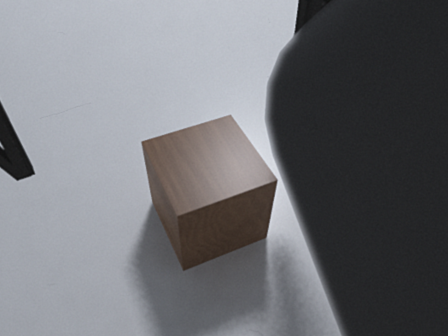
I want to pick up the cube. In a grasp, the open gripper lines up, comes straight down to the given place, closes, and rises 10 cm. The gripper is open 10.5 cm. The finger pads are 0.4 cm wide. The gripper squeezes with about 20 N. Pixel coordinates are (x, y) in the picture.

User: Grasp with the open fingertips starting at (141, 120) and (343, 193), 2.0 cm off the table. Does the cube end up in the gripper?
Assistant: No.
